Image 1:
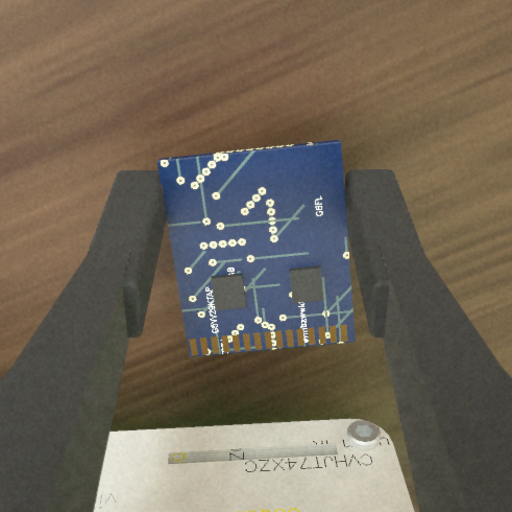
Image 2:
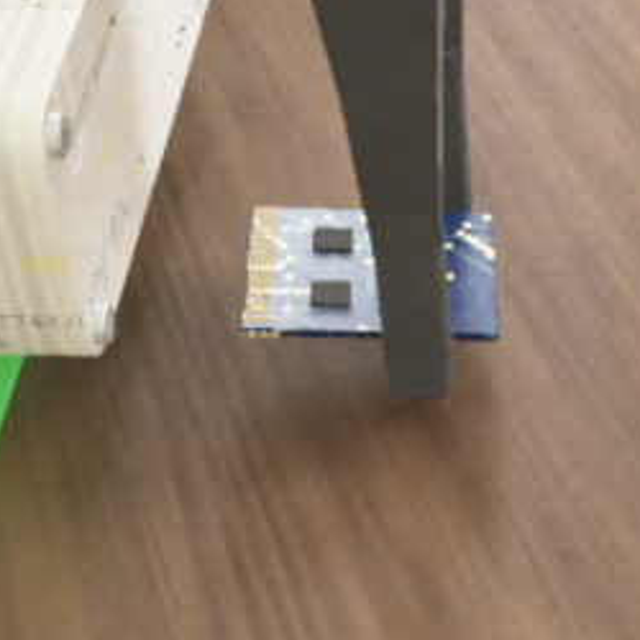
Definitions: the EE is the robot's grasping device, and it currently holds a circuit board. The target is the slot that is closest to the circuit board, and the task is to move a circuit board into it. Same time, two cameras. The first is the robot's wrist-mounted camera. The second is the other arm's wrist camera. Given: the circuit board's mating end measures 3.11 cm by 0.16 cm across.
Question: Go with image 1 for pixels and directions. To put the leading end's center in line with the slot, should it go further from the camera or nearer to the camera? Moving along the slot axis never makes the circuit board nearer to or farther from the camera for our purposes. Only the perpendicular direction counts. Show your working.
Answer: Image 1: leading end at [272, 347], slot at [252, 453]
Image 2: leading end at [247, 269], slot at [123, 218]
Let g be the gap along the axis, d the offset away from image 1's camera, and s the offset to the right in image 1
s ≈ 3.6 mm
In image 1 it looks 18.8 mm out along the axis: 0.69 g + 0.72 d - 0.01 s = 18.8
In image 2 it looks 19.3 mm out along the axis: 0.97 g + 0.15 d - 0.21 s = 19.3
Solving: g = 19.5 mm, d = 7.5 mm
So: Nearer
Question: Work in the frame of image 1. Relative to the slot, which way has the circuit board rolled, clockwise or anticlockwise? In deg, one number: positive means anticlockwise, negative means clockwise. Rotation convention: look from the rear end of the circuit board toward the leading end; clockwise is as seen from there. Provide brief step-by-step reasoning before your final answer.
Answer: Across its leading end, its midline runs from [190, 355] to [354, 340]
Matched to the slot, that would run from [189, 358] to [354, 337]
So it's rolled about 4° clockwise
So: -4
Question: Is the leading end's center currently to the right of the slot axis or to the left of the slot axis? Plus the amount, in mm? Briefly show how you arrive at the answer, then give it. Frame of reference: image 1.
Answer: Leading end at [272, 347], slot at [252, 453]
Gap along the axis ≈ 19.6 mm
Pushed straight in, it lands at [271, 425]
Its miss has a component of 18.2 px to the right
Scale that way ≈ 5.12 px/mm
Offset = 18.2 / 5.12 = 3.6 mm
So: 3.6 mm right
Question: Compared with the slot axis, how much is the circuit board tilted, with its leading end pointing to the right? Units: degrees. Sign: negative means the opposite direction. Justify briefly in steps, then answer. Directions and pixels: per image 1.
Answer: Leading end at [272, 347]
30 mm back along its center line: [254, 198]
If it were straight, that would be at [273, 206]
The difference has a component of 19.1 px to the left
At about 5.85 px/mm, that's 19.1 / 5.85 = 3.3 mm
Its rear end leans asin(3.3 / 30) = 6° that way, so its leading end points to the right
So: 6
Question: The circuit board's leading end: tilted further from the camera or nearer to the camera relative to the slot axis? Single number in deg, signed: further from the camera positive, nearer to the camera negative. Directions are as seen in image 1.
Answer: -7
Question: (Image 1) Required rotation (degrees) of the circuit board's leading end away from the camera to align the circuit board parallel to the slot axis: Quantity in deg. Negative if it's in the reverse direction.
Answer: 7
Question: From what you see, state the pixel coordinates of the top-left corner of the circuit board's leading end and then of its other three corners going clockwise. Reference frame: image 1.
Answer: [190, 352], [354, 337], [355, 342], [189, 357]
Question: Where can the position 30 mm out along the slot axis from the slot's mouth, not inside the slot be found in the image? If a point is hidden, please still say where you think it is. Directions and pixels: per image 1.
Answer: [252, 326]
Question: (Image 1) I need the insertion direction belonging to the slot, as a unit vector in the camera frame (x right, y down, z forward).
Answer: [0.00, 0.88, 0.47]
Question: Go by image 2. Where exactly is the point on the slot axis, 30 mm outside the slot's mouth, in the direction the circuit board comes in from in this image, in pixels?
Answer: [311, 217]
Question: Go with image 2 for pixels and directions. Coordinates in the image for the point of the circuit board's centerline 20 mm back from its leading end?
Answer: [375, 272]
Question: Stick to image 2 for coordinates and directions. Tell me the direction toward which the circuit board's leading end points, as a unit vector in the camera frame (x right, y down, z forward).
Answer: [-1.00, -0.03, -0.03]
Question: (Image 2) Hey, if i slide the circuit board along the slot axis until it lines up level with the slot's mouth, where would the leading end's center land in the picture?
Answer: [125, 269]
